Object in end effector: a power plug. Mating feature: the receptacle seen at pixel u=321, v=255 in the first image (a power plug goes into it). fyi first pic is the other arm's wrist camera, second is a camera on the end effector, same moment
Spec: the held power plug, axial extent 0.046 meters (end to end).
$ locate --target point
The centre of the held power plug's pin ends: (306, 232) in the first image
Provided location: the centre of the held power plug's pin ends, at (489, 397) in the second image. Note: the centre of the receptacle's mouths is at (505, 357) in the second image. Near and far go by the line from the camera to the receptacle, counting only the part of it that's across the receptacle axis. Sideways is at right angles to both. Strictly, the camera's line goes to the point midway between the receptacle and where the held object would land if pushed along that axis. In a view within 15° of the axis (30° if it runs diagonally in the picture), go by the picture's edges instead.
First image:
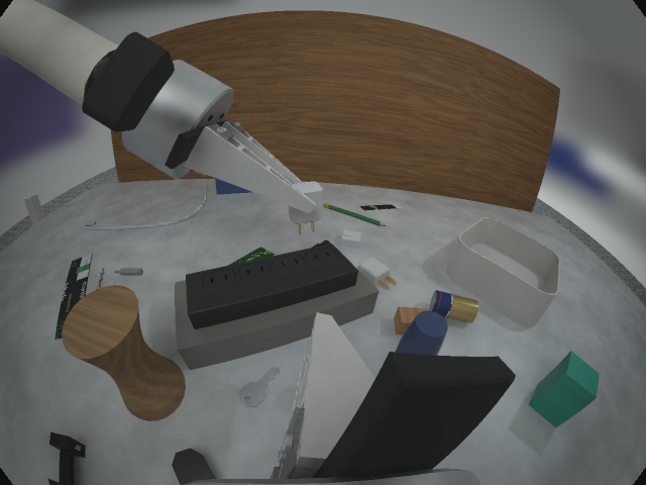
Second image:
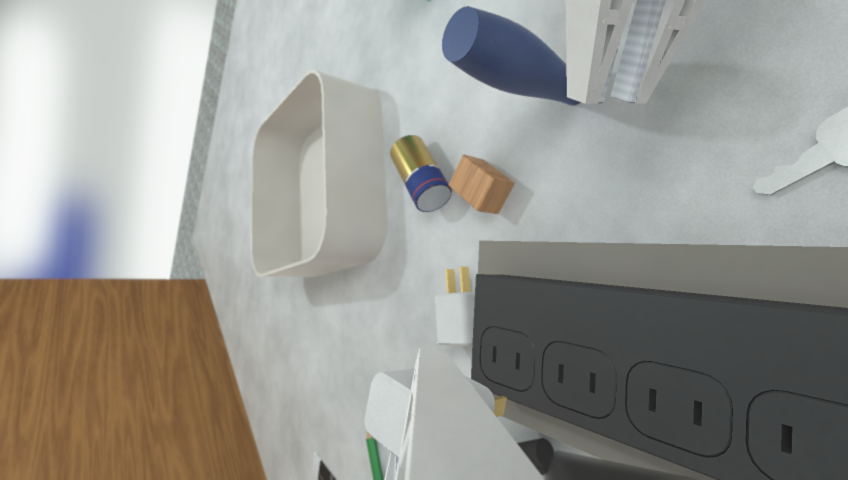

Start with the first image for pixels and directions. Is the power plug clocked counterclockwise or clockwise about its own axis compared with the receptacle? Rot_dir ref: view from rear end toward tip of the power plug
clockwise
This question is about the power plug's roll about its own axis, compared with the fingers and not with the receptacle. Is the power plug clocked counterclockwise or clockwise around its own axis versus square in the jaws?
counterclockwise
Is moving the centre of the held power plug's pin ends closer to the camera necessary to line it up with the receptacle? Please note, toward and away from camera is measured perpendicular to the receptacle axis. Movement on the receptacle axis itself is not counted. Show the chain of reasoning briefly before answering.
The first image: tip at (306, 232), receptacle at (321, 255)
The second image: tip at (489, 397), receptacle at (505, 357)
Let g be the gap along the axis, d the offset away from the first image's camera, and s the offset to the right in the first image
s ≈ -16.0 mm
In the first image it looks 20.3 mm out along the axis: 0.83 g + 0.56 d + 0.02 s = 20.3
In the second image it looks 12.7 mm across the axis (down is positive): 0.69 d - 0.73 s = 12.7
Solving: g = 23.8 mm, d = 1.5 mm
Final answer: yes
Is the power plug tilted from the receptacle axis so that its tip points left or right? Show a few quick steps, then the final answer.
Tip at (306, 232)
30 mm back along its center line: (305, 203)
If it were straight, that would be at (307, 201)
The difference has a component of 1.8 px left
At about 1.16 px/mm, that's 1.8 / 1.16 = 1.6 mm
Its rear end leans asin(1.6 / 30) = 3° that way, so its tip points right
Final answer: right
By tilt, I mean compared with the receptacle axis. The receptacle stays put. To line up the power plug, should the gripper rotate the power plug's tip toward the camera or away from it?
Rotate the tip 5° toward the camera.
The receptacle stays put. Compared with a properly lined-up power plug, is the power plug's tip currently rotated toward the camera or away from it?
The tip is rotated 5° away from the camera.
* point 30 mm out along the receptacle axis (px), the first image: (323, 227)
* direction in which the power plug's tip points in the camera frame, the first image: [-0.01, 0.80, 0.59]
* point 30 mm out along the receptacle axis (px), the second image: (453, 366)
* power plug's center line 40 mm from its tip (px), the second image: (407, 415)
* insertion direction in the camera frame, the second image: [0.78, 0.06, 0.63]
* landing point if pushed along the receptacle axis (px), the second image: (531, 387)
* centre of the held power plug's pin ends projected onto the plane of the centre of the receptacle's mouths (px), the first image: (305, 253)
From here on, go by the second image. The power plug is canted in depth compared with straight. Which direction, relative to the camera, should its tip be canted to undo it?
Toward the camera
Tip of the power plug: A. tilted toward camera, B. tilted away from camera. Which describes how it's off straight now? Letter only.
B
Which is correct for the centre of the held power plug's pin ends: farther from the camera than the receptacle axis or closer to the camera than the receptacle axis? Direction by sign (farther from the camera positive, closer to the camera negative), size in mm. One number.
-9.1
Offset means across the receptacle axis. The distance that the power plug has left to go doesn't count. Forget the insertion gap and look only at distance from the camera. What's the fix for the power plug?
Move it away from the camera.
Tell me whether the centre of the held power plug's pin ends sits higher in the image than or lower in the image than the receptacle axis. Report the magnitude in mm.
lower, 13.2 mm
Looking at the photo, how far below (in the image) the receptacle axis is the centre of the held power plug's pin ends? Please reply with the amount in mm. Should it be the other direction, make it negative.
+13.2
